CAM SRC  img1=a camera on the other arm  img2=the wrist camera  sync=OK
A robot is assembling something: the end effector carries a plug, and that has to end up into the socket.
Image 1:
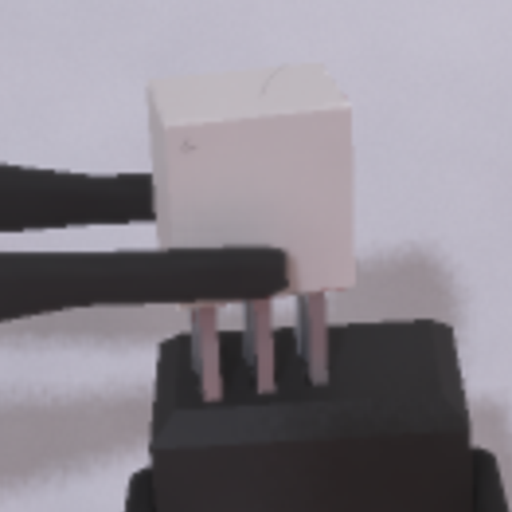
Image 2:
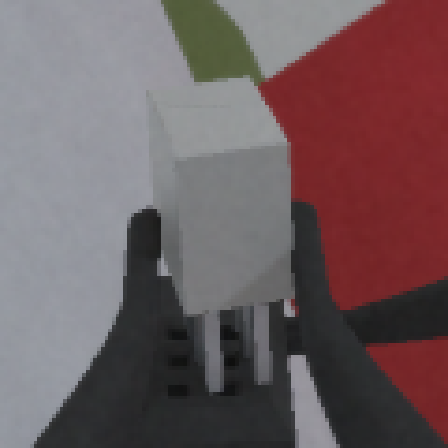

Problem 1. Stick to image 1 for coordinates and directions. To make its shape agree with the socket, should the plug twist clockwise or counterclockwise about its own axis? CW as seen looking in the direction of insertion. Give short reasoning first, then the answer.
Across its tip, its midline runs from [198, 383] to [319, 366]
Matched to the socket, that would run from [198, 377] to [321, 372]
So it's rolled about 12° counterclockwise
Answer: Clockwise
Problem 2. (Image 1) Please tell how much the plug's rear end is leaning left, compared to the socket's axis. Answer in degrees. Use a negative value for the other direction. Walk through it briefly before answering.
Tip at [259, 374]
20 mm back along its center line: [250, 180]
If it were straight, that would be at [245, 186]
The difference has a component of 5.6 px right
At about 11.17 px/mm, that's 5.6 / 11.17 = 0.5 mm
Its rear end leans asin(0.5 / 20) = 1° that way, so its tip points left
Answer: -1
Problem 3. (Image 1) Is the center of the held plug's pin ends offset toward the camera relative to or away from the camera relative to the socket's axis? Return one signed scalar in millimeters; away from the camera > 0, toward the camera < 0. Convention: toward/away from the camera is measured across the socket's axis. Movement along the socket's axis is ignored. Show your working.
Image 1: tip at [259, 374], socket at [262, 363]
Image 2: tip at [227, 356], socket at [202, 359]
Let g be the gap along the axis, d the offset away from image 1's camera, and s the offset to the right in image 1
s ≈ -0.4 mm
In image 1 it looks -1.0 mm out along the axis: 0.84 g + 0.54 d = -1.0
In image 2 it looks 2.6 mm across the axis (right is positive): -1.0 d - 0.05 s = 2.6
Solving: g = 0.5 mm, d = -2.6 mm
Answer: -2.6
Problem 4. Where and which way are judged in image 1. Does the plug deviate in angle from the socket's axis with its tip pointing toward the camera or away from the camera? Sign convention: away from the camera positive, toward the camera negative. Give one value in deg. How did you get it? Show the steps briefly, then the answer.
Tip at [259, 374]
20 mm back along its center line: [250, 180]
If it were straight, that would be at [245, 186]
The difference has a component of 5.1 px away from the camera
At about 5.07 px/mm, that's 5.1 / 5.07 = 1.0 mm
Its rear end leans asin(1.0 / 20) = 3° that way, so its tip points toward the camera
Answer: -3
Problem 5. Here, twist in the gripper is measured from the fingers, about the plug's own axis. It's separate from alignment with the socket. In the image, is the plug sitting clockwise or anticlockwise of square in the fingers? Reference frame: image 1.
anticlockwise
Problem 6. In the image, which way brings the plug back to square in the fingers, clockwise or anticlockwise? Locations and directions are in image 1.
clockwise
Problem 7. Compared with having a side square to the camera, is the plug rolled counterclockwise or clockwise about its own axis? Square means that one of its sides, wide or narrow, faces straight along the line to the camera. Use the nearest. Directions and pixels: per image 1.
Counterclockwise
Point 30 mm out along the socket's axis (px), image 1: [241, 75]
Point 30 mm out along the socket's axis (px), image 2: [203, 106]
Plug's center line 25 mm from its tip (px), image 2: [216, 145]
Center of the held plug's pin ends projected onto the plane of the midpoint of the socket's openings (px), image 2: [227, 360]
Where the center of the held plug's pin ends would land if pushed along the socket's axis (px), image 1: [260, 379]
